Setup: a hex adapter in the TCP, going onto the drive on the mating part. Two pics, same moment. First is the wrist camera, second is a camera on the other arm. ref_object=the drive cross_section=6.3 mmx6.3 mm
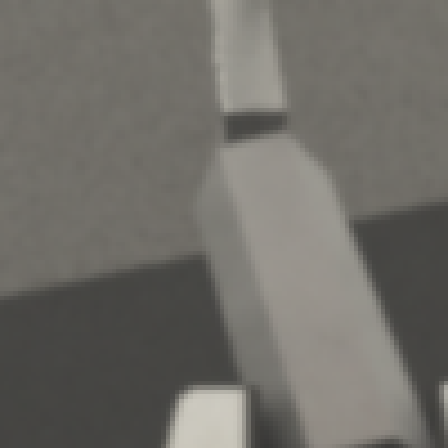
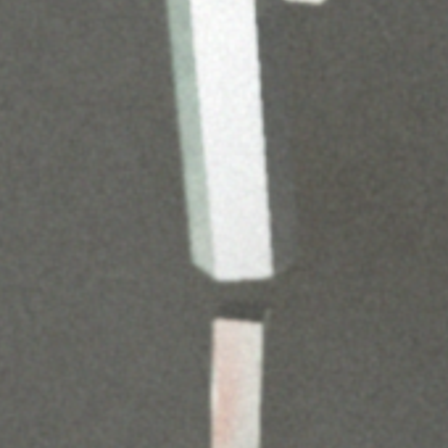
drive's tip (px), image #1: (255, 136)
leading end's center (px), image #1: (260, 187)
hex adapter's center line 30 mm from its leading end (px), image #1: (320, 369)
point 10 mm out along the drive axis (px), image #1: (262, 189)
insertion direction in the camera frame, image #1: [-0.09, -0.46, 0.88]
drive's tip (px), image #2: (242, 311)
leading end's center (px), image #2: (245, 261)
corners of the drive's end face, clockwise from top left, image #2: (223, 299), (269, 304), (261, 324), (213, 319)
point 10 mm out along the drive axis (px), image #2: (243, 242)
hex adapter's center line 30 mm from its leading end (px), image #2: (227, 33)
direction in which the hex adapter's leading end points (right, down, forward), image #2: [0.09, 0.90, 0.42]
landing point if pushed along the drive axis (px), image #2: (244, 305)
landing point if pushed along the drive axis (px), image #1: (255, 154)
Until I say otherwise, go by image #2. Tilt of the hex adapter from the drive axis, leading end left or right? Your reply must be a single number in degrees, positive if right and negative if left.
6
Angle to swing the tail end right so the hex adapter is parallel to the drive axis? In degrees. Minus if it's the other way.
6
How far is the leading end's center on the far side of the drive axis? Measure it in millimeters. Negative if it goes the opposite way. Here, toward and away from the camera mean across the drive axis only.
2.1
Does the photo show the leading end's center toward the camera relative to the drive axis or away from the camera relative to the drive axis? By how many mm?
away, 2.1 mm
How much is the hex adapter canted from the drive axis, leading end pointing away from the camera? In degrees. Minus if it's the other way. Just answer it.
-1
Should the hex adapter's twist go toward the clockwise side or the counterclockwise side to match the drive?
counterclockwise
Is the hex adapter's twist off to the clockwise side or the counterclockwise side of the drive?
clockwise
